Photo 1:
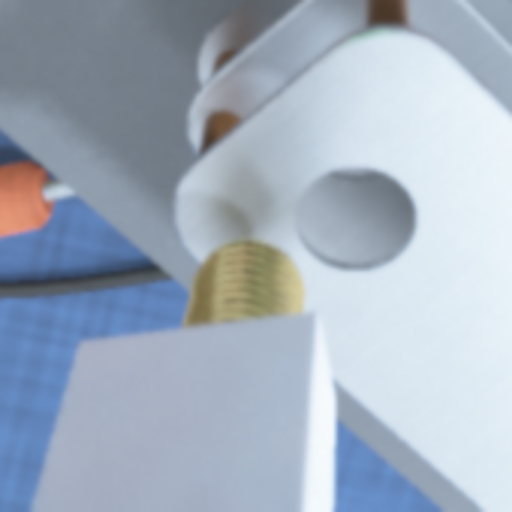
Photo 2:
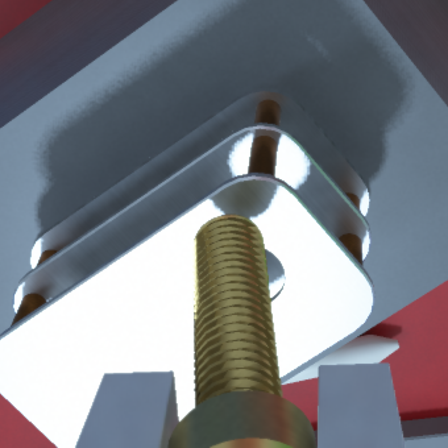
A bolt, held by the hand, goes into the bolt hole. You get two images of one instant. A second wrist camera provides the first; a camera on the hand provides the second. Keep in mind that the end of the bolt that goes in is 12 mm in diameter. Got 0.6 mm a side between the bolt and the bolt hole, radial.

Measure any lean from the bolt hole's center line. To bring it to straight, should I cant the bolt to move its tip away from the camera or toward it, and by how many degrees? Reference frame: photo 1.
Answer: Tip toward the camera, 7°
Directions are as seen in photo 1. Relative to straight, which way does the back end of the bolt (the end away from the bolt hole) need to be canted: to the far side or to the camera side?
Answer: Far side
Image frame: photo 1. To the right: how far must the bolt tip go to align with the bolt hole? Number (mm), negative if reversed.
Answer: 10.9
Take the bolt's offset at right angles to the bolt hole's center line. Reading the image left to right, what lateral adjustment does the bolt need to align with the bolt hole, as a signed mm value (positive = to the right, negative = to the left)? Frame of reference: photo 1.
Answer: +10.9 mm
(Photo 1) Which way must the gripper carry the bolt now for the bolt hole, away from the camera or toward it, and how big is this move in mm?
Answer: Toward the camera, 4.2 mm.
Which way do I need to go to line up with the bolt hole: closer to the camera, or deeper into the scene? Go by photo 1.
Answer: Closer to the camera.
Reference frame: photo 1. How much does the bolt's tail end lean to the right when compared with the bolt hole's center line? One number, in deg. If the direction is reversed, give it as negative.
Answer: -2
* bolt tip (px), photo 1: (249, 288)
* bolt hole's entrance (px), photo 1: (356, 219)
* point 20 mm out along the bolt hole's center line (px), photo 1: (355, 336)
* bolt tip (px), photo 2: (228, 243)
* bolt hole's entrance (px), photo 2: (247, 277)
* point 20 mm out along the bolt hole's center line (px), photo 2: (238, 353)
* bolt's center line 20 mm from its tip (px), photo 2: (233, 319)
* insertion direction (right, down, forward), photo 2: [-0.02, -0.34, 0.94]
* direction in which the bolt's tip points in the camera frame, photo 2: [-0.14, -0.33, 0.93]
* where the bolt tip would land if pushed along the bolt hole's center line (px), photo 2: (232, 219)
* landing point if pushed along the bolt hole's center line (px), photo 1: (253, 248)
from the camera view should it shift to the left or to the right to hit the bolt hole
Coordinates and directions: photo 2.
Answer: to the right
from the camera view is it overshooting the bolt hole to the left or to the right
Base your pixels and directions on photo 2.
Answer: to the left
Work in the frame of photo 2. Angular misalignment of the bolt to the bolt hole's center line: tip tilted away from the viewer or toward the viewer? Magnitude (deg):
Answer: 1° away
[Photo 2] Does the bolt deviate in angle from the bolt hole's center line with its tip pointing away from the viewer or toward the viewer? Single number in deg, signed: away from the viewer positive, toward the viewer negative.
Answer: 1
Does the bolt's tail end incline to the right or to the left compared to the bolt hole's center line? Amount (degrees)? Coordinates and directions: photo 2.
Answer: 7° right
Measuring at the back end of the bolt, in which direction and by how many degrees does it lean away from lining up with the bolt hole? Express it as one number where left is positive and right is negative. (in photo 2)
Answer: -7°
